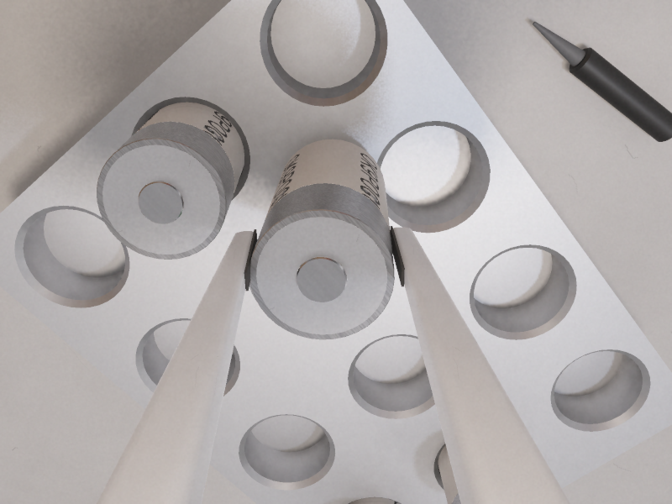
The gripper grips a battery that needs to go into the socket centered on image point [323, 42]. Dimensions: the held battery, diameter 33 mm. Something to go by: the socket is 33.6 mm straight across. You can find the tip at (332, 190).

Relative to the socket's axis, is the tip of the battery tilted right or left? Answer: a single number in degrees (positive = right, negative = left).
4
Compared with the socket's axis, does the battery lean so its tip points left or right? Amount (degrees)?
Right, 4 degrees
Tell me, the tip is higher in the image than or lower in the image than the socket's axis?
Lower
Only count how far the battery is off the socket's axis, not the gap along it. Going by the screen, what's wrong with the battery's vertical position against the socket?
It's low
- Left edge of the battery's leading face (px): (279, 190)
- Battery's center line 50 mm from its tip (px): (324, 257)
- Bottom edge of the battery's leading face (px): (332, 239)
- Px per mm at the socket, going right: 3.4
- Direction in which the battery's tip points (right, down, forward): [0.03, -0.41, 0.91]
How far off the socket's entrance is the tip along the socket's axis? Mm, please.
Can't tell exactly when looking along the axis: probably 0 to 13 mm. A look from the side would help.
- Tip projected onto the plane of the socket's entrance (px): (331, 184)
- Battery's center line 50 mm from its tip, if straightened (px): (336, 257)
